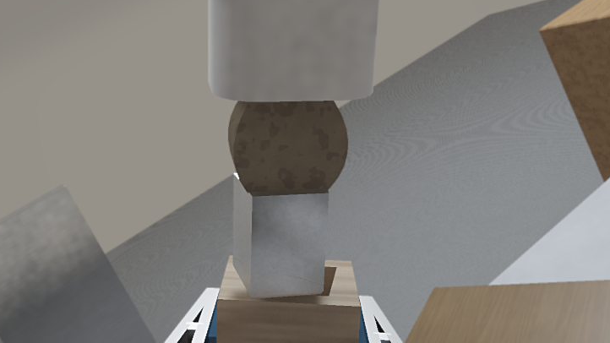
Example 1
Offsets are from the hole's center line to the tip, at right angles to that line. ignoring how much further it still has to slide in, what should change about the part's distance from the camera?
make it farther
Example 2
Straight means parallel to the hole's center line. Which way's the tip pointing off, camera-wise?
Away from the camera.
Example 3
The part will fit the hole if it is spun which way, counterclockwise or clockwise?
clockwise
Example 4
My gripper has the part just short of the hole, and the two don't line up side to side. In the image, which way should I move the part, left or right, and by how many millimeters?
Right, 2.2 mm
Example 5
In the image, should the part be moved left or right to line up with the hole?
Right
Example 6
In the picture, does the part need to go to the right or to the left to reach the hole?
It needs to go to the right.
